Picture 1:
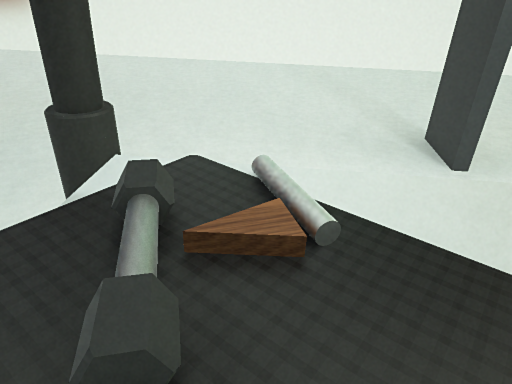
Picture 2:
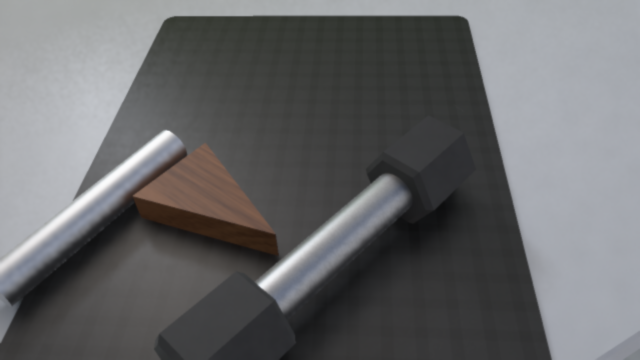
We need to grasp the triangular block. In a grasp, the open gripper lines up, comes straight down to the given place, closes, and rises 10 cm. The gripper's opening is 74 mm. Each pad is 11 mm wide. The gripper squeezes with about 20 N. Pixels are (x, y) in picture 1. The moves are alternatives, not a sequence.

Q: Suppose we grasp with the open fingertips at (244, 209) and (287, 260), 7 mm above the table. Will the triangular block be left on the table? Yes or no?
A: No

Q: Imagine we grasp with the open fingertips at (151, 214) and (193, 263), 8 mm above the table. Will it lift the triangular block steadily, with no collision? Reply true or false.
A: false

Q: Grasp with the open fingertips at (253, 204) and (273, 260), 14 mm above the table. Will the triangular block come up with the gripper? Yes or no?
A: Yes
